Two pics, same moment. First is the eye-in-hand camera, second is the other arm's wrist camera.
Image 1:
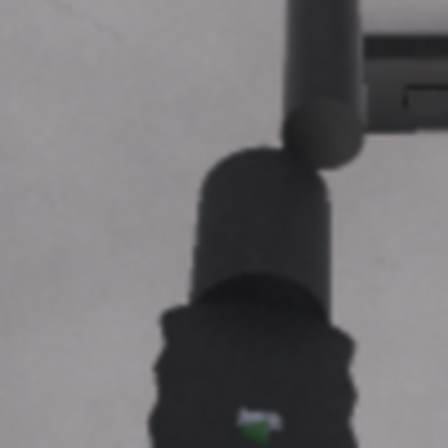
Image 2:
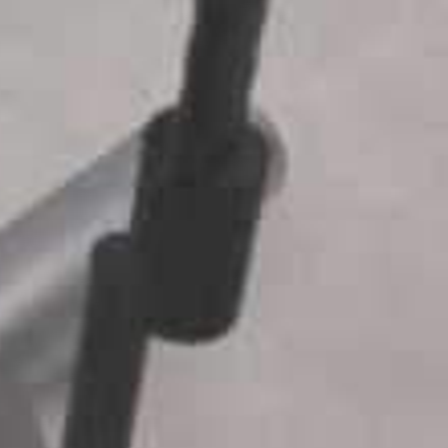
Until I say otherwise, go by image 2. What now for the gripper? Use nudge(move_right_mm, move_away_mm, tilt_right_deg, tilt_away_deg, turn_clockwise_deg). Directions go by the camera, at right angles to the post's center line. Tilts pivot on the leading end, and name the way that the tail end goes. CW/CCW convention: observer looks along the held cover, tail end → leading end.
nudge(-5.9, 5.8, 0, 0, 0)
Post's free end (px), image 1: (323, 135)
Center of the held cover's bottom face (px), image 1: (264, 200)
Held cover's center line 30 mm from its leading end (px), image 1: (254, 408)
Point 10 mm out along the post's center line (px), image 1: (323, 195)
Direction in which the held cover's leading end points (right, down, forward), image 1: [-0.02, -0.46, 0.89]
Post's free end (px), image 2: (127, 257)
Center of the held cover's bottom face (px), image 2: (179, 300)
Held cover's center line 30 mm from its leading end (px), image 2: (222, 59)
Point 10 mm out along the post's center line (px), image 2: (139, 184)
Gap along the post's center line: 1 mm
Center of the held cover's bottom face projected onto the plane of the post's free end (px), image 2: (177, 310)
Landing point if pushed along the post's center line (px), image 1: (264, 193)
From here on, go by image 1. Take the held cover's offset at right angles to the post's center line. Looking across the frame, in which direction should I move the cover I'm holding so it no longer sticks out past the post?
To the right.
